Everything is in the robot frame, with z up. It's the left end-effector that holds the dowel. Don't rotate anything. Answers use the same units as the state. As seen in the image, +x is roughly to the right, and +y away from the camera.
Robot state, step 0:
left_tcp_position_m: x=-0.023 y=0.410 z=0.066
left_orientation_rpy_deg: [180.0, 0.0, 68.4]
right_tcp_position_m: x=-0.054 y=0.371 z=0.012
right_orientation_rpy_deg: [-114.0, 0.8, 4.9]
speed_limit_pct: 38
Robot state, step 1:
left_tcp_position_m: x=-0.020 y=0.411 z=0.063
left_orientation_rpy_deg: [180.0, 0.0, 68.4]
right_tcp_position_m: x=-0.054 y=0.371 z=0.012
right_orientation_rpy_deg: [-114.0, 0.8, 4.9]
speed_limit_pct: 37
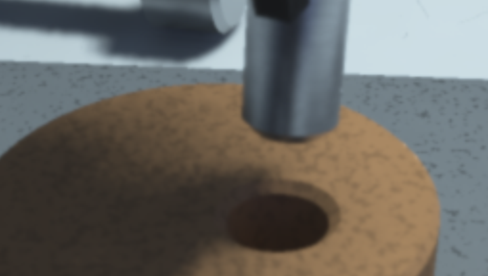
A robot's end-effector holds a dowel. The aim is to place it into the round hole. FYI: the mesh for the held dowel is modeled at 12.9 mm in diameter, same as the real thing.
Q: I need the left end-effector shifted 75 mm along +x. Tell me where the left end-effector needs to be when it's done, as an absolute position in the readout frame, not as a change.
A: x=0.055 y=0.411 z=0.063
